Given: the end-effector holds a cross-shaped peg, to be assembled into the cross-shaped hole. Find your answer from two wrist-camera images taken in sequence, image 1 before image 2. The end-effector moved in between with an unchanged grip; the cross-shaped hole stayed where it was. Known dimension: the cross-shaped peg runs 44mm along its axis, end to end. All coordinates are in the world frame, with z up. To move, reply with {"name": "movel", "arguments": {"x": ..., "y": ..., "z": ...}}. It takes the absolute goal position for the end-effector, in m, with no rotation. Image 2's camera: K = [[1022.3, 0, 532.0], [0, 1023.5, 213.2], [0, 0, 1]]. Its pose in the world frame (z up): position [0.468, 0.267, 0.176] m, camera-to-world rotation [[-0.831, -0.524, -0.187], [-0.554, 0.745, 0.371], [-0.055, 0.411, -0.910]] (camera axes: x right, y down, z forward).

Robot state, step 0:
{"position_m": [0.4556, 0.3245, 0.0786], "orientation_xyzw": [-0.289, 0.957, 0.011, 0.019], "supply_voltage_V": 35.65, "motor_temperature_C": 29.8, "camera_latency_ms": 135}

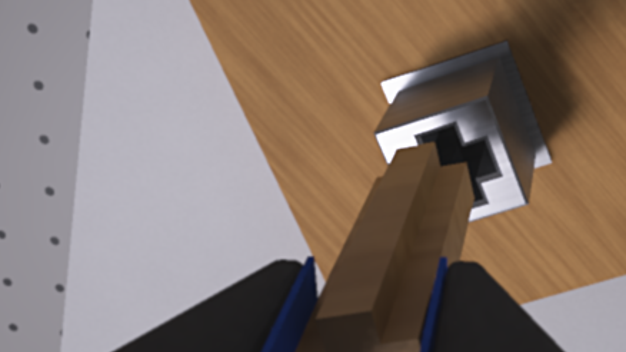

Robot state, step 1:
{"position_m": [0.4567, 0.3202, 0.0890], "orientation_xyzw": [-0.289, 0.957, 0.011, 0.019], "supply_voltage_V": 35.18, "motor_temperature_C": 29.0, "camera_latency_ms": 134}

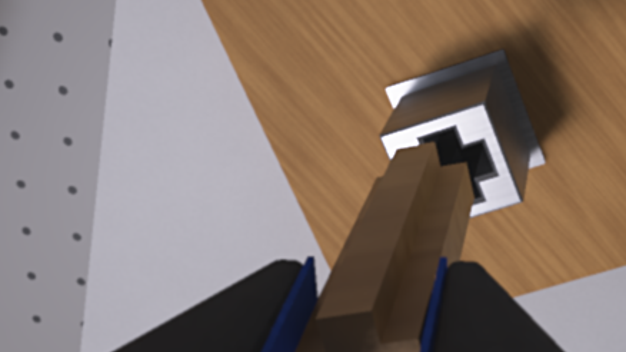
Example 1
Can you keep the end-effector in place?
{"name": "movel", "arguments": {"x": 0.4567, "y": 0.3202, "z": 0.0890}}

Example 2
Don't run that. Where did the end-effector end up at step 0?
[0.4556, 0.3245, 0.0786]
